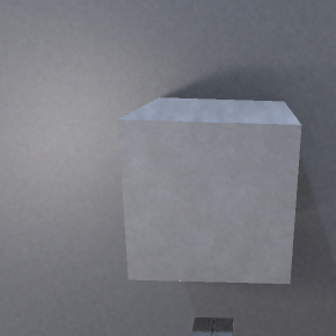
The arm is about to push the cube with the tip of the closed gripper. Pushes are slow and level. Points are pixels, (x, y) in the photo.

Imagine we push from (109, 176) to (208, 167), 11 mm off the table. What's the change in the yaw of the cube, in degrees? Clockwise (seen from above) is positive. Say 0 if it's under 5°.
0
